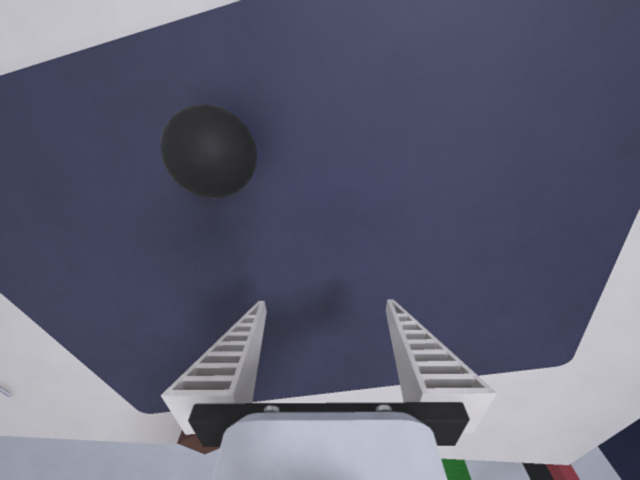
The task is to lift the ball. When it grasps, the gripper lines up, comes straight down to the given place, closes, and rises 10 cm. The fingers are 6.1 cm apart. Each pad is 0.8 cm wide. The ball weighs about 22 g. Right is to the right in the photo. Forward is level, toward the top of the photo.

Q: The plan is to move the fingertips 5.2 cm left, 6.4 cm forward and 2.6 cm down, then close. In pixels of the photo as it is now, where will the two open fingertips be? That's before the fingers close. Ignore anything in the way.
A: [146, 165] and [278, 162]

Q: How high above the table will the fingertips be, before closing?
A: 2.5 cm

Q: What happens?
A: It's held firmly, and lifts cleanly.

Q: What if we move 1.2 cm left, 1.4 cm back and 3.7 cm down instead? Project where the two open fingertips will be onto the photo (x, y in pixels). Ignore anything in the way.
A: [258, 278] and [352, 277]

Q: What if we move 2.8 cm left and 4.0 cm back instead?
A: [225, 354] and [329, 353]
